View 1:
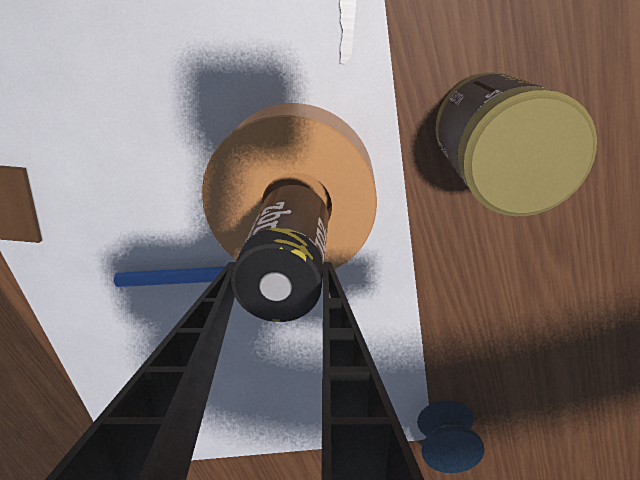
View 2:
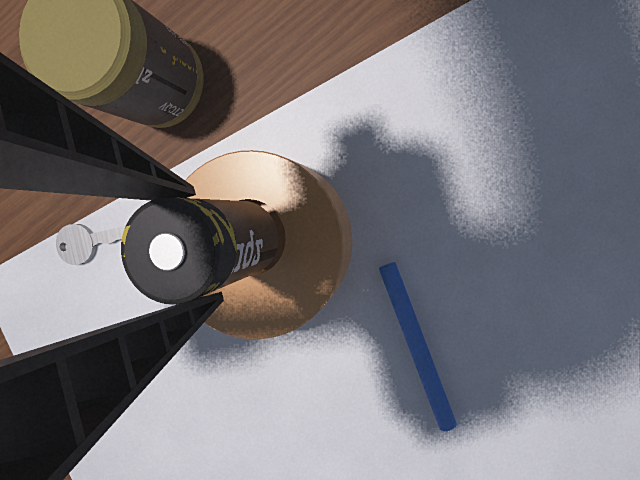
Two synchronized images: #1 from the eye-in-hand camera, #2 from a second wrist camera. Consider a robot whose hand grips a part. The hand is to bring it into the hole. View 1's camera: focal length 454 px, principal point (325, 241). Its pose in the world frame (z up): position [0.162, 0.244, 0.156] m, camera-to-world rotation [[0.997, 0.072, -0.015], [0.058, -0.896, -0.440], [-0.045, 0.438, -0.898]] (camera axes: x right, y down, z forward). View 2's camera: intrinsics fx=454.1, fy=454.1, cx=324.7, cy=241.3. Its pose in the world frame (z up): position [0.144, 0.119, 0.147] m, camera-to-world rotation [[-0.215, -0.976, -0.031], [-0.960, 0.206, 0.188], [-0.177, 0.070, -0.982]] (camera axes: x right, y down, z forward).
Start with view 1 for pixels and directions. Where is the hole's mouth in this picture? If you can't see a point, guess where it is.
(296, 206)
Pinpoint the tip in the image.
(294, 216)
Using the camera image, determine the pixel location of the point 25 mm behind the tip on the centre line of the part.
(286, 246)
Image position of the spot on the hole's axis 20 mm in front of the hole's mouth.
(291, 227)
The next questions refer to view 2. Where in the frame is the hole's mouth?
(248, 237)
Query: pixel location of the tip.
(242, 238)
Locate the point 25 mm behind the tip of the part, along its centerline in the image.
(212, 243)
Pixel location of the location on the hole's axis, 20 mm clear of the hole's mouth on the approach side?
(227, 241)
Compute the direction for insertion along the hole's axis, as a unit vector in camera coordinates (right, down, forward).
[0.18, -0.07, 0.98]
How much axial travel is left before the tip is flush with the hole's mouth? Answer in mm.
8.1 mm
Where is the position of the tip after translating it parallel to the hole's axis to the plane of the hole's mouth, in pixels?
(250, 236)
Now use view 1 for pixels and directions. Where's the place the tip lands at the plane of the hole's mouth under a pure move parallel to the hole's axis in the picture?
(296, 209)
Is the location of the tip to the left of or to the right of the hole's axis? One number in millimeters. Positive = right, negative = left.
0.3
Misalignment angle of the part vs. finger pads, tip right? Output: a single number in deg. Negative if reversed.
3
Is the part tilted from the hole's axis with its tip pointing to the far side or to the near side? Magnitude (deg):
0°
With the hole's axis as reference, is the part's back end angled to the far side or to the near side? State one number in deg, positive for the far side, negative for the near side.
0
